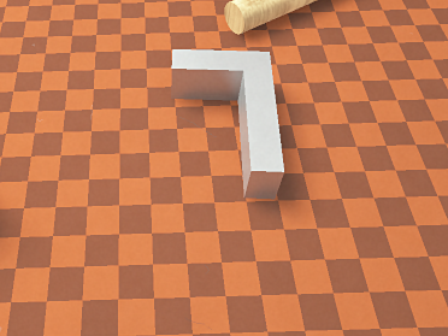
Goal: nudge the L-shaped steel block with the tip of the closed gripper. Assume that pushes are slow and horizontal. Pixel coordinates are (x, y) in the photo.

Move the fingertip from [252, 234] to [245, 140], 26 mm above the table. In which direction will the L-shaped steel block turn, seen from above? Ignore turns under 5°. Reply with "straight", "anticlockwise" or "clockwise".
straight
